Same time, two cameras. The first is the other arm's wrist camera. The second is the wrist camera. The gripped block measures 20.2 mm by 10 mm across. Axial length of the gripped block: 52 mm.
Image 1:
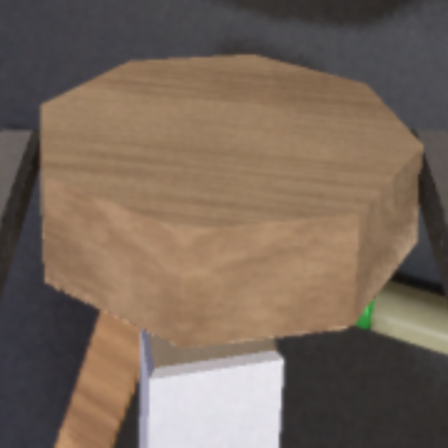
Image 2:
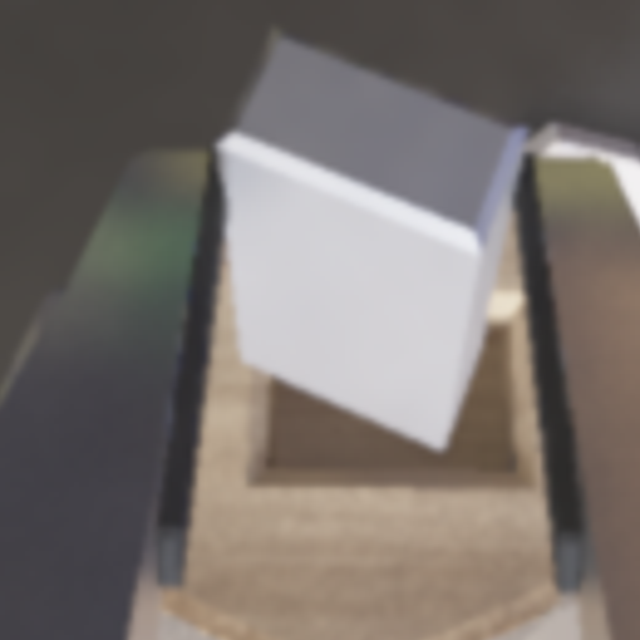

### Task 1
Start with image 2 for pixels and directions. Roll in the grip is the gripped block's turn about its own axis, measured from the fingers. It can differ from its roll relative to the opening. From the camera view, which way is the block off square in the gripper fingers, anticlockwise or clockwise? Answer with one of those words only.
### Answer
clockwise
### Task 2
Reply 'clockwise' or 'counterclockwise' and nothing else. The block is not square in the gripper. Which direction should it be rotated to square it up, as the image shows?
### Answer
counterclockwise
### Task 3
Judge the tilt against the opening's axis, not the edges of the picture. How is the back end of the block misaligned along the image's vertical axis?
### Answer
Tilted up
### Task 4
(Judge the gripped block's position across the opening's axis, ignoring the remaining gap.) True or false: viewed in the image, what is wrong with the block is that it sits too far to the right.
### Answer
False
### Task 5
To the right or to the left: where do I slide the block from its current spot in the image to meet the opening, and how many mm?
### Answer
To the right, 3 mm
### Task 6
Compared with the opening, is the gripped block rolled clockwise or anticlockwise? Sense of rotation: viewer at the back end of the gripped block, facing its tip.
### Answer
Clockwise
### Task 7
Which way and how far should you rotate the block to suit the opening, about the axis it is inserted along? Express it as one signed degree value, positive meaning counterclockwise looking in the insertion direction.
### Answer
+22°
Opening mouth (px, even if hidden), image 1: (194, 230)
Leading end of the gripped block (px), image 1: (210, 338)
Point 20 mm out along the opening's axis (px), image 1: (191, 350)
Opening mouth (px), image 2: (391, 387)
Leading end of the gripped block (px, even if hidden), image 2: (361, 356)
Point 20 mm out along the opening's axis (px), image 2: (393, 349)
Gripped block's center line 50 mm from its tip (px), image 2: (373, 142)
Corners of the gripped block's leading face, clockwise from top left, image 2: (290, 277), (467, 354), (436, 439), (255, 358)
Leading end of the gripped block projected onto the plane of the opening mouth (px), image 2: (362, 388)
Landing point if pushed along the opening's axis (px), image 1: (213, 233)
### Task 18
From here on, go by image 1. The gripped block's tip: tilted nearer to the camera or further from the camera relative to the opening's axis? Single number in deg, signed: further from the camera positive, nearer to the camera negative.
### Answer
-7
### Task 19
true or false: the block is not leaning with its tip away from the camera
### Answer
true
